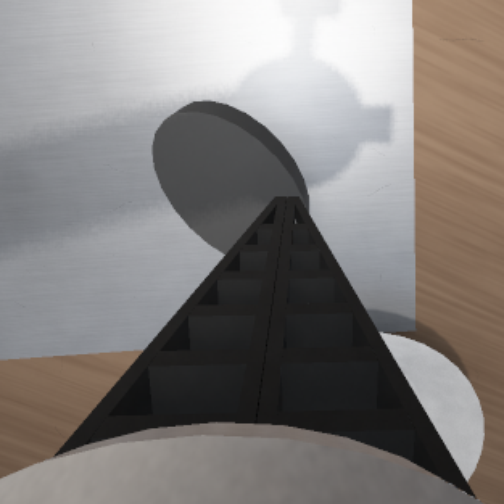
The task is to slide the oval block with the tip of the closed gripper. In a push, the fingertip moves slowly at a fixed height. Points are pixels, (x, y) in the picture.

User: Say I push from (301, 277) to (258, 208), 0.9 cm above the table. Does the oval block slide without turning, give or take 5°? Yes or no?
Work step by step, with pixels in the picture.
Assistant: In the picture, it goes mostly up.
The center of mass is at (237, 182).
The push's line passes through the center of mass.
Pushing up, through the center of mass, slides it with almost no turn.
Answer: Yes
